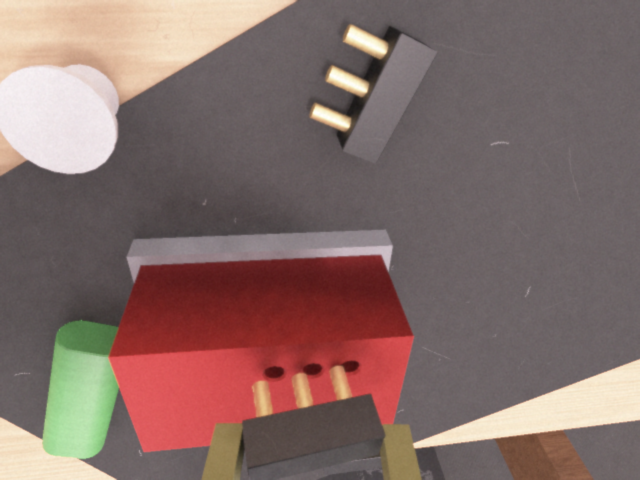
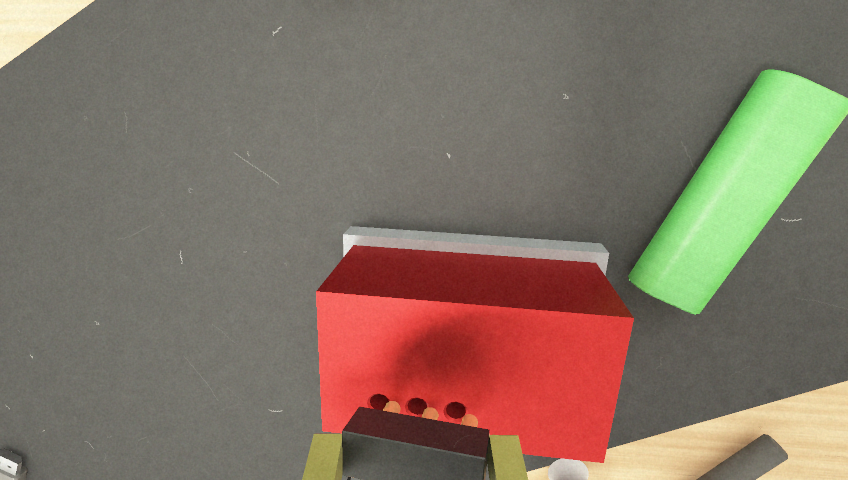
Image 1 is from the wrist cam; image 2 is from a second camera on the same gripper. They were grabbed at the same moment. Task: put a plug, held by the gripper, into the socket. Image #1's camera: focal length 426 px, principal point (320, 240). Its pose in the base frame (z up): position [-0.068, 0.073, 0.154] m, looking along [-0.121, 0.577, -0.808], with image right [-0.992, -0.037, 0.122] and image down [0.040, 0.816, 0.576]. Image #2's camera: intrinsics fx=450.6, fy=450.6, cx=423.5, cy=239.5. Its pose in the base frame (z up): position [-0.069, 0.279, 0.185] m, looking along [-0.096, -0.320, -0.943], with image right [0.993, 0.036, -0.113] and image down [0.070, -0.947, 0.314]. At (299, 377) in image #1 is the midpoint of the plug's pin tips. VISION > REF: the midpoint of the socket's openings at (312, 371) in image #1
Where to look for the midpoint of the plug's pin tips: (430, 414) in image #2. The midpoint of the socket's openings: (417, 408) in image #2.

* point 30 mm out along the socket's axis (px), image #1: (325, 466)
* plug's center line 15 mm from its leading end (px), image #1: (309, 424)
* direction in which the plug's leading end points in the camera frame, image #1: [-0.24, -0.68, 0.70]
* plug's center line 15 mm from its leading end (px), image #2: (419, 443)
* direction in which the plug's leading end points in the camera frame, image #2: [0.23, -0.16, 0.96]
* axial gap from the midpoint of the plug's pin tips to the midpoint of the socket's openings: 2 mm
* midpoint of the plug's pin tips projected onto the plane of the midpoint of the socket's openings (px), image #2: (431, 410)
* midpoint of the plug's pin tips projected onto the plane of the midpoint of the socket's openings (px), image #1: (298, 371)
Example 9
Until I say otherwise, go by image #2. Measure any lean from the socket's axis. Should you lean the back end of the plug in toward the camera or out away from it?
away
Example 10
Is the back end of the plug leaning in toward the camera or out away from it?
toward
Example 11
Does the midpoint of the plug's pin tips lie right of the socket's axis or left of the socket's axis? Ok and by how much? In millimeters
5 mm right
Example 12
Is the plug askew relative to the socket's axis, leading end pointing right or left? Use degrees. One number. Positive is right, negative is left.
8
